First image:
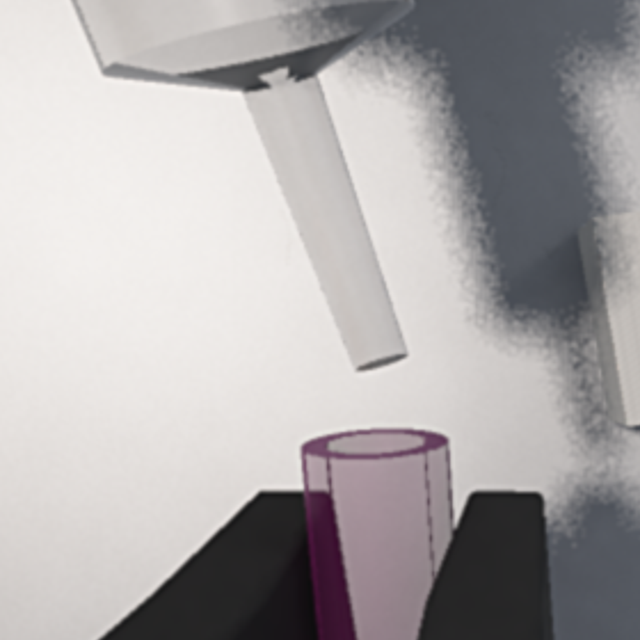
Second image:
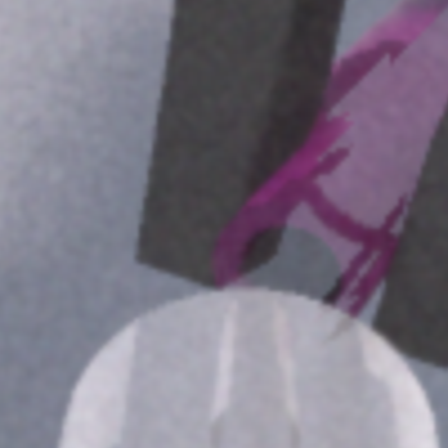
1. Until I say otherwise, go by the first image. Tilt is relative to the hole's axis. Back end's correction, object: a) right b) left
a

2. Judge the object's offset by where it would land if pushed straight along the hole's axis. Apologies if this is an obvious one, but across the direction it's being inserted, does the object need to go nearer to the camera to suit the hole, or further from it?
nearer

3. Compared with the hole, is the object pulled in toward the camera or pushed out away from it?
Pushed out

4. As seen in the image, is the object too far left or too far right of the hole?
Too far right
